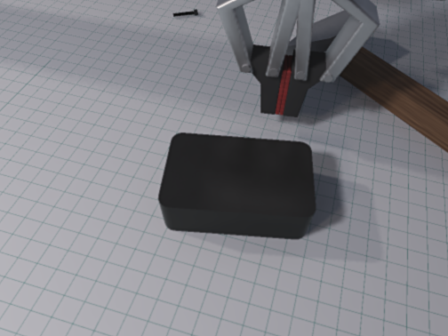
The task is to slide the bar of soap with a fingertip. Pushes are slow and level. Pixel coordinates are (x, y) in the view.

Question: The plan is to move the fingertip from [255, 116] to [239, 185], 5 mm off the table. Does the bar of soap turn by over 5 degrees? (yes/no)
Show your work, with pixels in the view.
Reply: In the view, it goes mostly down.
The center of mass is at [238, 185]. Projected to the push's height, it's at [238, 191].
The push's line passes through the center of mass.
Pushing down, through the center of mass, slides it with almost no turn.
Answer: no
